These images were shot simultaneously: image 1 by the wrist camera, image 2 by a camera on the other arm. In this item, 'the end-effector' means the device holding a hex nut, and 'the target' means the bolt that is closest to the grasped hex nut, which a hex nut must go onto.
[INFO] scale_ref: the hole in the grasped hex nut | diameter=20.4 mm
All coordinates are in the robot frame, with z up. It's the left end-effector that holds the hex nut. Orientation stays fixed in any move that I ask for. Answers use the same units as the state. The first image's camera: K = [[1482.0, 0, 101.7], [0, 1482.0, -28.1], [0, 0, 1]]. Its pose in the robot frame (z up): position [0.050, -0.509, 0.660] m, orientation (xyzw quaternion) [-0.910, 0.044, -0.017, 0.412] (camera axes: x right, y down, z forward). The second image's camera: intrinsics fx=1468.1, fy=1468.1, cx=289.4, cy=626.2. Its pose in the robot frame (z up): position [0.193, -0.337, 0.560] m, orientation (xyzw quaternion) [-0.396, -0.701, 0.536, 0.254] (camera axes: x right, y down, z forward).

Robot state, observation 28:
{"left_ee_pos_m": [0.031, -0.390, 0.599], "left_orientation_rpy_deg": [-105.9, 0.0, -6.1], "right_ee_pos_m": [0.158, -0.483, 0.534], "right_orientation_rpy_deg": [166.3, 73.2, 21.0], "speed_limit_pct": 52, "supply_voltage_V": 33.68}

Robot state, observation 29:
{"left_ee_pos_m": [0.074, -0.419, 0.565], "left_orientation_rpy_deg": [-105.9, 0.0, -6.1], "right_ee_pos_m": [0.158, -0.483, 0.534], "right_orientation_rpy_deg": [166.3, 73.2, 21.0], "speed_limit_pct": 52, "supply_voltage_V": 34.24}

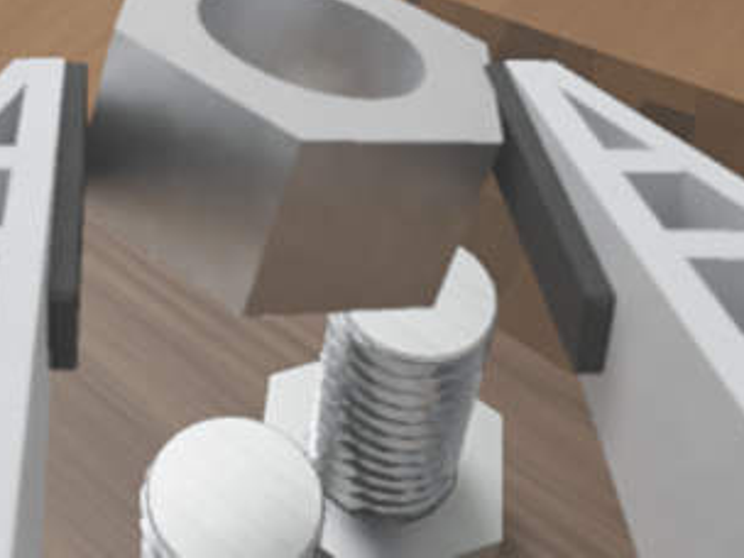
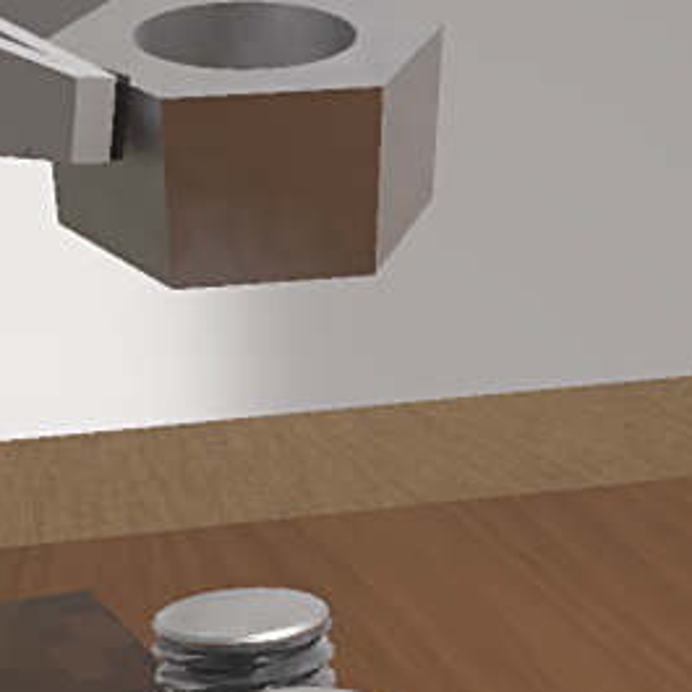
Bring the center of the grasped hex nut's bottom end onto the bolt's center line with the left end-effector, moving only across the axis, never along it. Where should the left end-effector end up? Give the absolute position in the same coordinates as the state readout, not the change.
[0.073, -0.424, 0.565]
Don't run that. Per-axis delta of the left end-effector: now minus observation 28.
[0.043, -0.029, -0.034]
